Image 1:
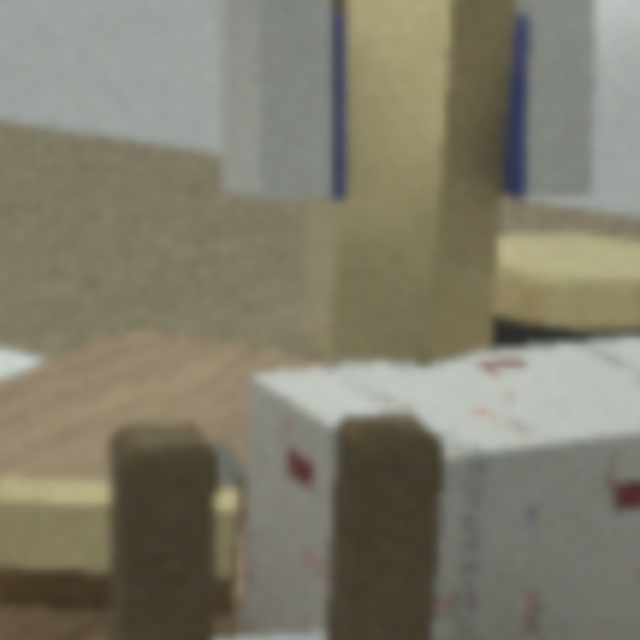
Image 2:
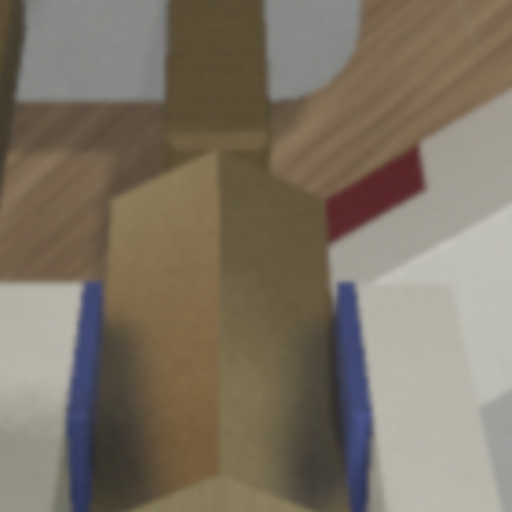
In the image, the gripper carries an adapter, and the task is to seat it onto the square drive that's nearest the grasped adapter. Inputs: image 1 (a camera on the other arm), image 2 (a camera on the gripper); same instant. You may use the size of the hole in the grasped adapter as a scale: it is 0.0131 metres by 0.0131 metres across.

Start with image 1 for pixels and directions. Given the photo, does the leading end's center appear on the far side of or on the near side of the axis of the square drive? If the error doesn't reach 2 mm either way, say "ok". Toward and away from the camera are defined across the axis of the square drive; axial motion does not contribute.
ok

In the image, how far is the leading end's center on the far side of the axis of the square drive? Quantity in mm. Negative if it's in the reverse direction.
0.2

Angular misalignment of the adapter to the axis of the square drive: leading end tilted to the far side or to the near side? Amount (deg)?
0°

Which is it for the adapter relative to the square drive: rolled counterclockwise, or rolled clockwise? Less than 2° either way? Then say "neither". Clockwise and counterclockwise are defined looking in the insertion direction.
neither
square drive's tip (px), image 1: (391, 423)
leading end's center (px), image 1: (396, 341)
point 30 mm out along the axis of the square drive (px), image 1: (403, 215)
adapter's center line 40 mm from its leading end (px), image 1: (412, 53)
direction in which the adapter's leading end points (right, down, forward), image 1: [-0.05, 0.96, 0.27]
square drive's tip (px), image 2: (217, 184)
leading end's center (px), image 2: (218, 246)
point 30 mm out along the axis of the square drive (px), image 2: (218, 352)
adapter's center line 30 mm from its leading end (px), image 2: (219, 431)
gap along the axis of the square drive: 12.0 mm
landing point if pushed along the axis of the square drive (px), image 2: (217, 183)
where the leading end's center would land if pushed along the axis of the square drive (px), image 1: (391, 423)

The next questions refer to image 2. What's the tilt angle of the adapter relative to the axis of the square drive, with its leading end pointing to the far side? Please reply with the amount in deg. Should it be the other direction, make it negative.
0
